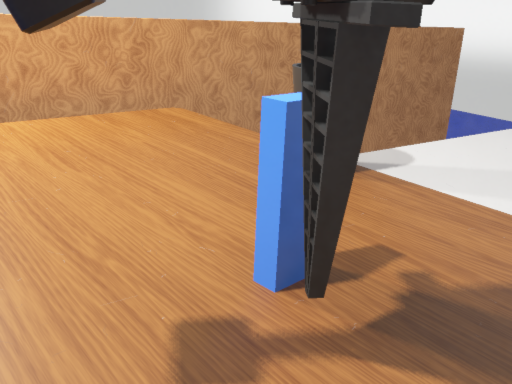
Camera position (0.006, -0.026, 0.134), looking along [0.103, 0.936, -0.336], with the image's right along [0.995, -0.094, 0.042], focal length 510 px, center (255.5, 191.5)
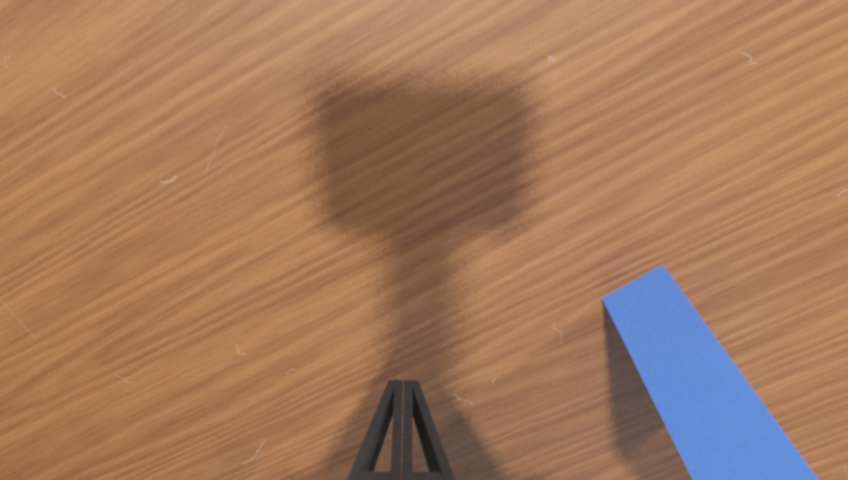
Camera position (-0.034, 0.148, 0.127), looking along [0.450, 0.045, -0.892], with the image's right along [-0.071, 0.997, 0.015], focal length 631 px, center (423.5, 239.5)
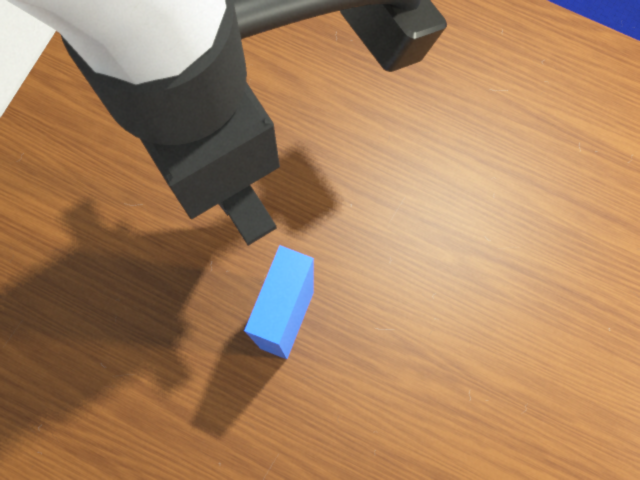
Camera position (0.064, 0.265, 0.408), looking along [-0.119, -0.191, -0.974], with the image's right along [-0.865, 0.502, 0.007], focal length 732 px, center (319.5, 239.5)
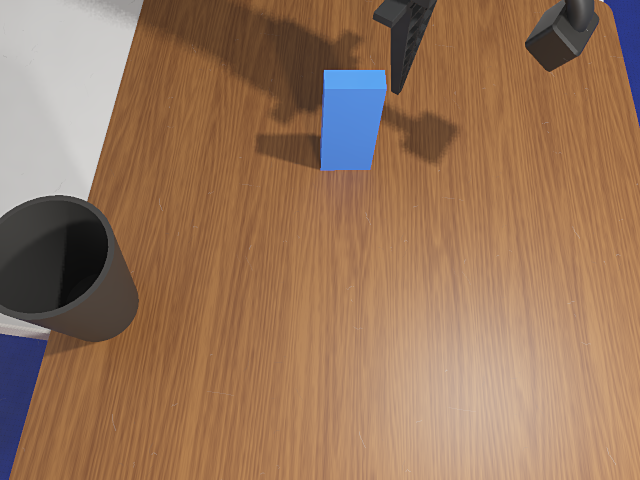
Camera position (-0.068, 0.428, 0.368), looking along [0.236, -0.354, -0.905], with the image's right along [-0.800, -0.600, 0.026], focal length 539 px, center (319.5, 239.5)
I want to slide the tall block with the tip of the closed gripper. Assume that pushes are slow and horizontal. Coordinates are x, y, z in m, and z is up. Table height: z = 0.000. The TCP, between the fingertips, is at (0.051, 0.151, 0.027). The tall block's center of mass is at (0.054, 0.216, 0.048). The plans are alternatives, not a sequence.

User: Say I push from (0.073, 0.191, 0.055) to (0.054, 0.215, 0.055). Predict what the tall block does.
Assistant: It starts to tip over.

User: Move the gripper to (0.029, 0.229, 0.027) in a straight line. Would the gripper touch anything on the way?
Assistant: Yes.

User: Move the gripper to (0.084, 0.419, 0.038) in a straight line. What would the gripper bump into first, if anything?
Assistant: The tall block
